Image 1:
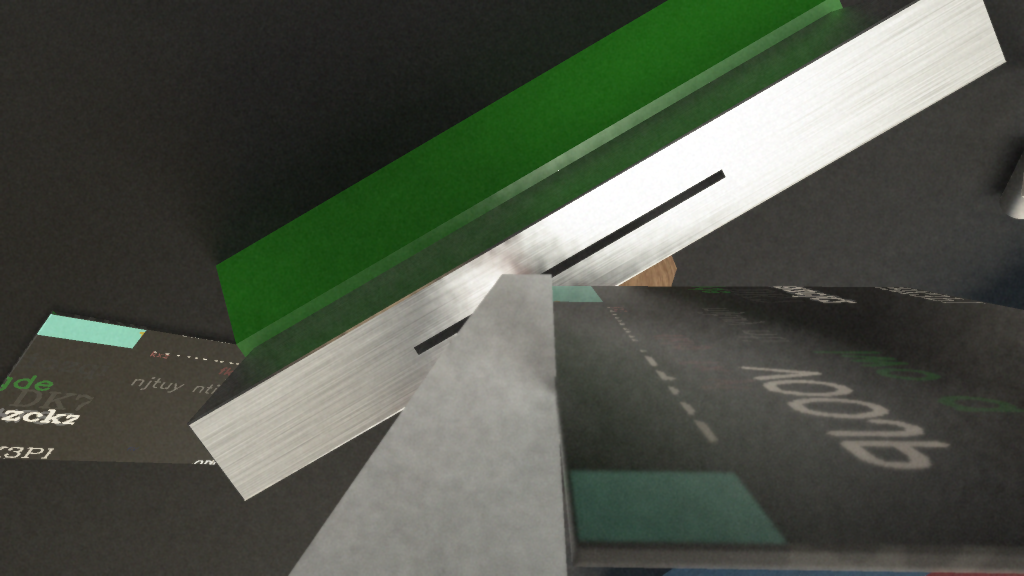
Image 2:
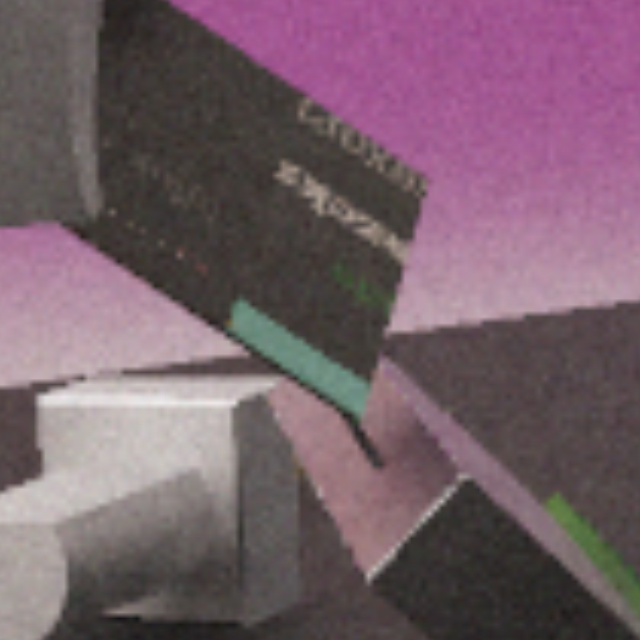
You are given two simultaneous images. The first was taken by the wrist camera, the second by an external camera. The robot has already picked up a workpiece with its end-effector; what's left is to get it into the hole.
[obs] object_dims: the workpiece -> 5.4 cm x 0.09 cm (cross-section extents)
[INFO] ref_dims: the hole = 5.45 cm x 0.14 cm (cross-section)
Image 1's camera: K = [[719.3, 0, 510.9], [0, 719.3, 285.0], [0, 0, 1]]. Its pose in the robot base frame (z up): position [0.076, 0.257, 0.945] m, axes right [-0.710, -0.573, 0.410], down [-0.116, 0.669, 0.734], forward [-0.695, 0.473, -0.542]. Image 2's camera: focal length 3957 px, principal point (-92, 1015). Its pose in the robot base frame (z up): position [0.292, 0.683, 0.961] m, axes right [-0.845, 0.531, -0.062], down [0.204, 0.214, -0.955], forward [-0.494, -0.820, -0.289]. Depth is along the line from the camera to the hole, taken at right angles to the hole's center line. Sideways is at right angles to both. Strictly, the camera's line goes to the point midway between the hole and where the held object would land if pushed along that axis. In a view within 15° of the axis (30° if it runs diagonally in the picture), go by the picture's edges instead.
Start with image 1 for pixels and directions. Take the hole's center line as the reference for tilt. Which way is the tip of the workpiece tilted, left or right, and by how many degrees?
Right, 7.2 degrees
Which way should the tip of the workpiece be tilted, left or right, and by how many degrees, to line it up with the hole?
Left, 7.2 degrees
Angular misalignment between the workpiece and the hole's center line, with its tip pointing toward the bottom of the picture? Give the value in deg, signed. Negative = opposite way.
6.3
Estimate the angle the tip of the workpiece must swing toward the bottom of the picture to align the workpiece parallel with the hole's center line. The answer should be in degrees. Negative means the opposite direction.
-6.3
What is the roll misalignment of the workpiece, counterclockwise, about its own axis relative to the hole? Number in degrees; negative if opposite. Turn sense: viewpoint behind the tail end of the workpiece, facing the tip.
-29.8
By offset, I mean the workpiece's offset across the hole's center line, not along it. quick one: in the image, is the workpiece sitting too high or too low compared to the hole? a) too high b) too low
b
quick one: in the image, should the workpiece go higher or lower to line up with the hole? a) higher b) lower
a
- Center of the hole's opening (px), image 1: (569, 262)
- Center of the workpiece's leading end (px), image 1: (723, 289)
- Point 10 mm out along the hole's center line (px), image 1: (581, 275)
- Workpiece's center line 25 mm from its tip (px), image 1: (779, 311)
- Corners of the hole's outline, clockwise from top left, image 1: (418, 344), (716, 171), (721, 180), (423, 352)
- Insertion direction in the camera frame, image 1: [-0.09, -0.21, 0.97]
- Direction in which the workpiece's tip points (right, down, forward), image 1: [0.03, -0.10, 0.99]
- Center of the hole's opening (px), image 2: (358, 432)
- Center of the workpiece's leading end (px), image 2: (395, 298)
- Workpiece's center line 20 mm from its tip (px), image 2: (264, 209)
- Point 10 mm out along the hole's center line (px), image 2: (298, 376)
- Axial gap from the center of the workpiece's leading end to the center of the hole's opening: 4.9 mm
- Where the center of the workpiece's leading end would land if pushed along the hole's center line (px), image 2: (423, 325)
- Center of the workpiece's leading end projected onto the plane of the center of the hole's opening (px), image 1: (711, 282)
